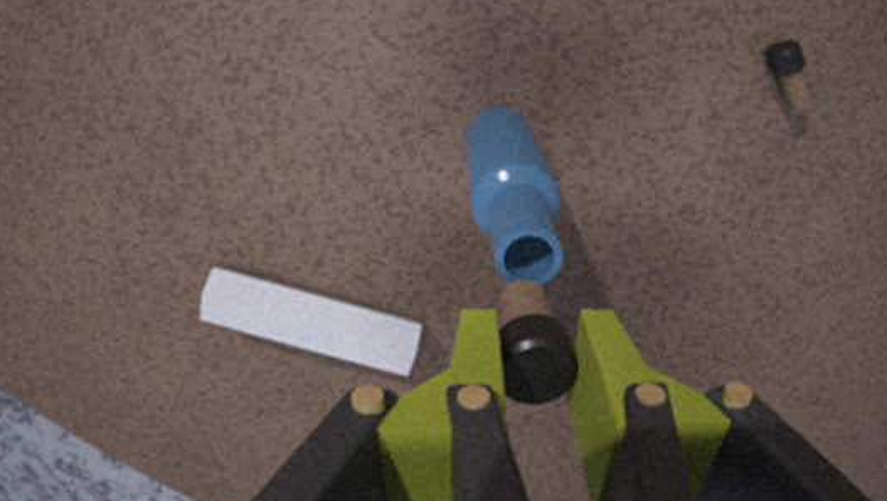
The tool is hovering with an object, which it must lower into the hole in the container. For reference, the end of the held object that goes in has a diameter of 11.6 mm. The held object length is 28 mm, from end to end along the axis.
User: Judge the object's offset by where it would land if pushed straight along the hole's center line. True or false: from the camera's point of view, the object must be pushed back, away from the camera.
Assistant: False
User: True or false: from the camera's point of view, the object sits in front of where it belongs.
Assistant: False
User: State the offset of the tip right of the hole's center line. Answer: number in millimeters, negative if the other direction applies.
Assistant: -3.3
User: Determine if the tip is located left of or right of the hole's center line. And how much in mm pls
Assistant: left, 3.3 mm
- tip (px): [523, 299]
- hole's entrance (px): [528, 258]
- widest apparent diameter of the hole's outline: 51 px
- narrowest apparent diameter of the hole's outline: 44 px
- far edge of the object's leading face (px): [527, 318]
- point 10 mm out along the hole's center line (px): [534, 280]
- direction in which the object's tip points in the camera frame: [0.00, -0.59, 0.81]
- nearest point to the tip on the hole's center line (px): [532, 274]
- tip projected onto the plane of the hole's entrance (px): [520, 282]
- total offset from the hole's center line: 6.9 mm
